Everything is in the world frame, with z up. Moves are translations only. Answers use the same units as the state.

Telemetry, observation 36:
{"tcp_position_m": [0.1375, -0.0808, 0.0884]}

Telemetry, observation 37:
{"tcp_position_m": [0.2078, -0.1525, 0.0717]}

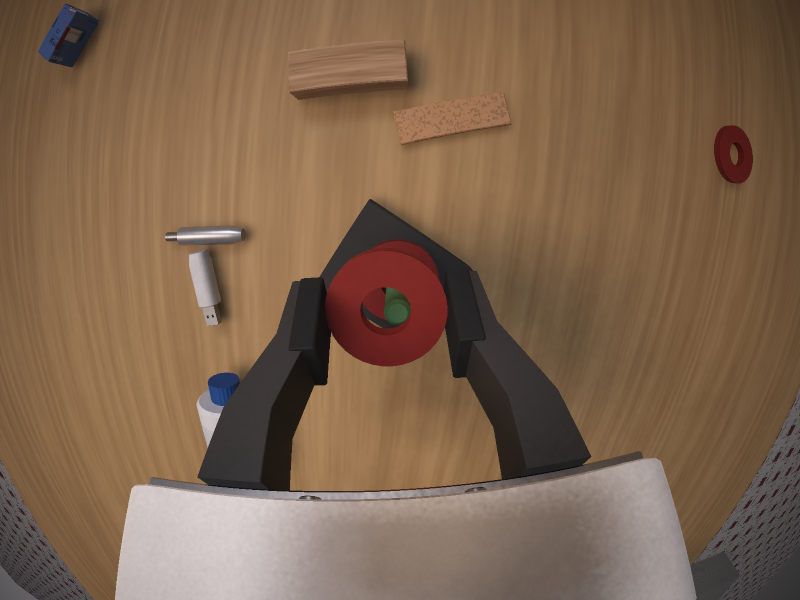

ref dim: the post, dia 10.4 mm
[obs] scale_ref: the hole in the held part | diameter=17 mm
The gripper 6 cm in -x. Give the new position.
[0.1478, -0.1525, 0.0717]
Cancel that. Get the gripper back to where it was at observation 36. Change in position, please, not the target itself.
[-0.0703, 0.0717, 0.0167]
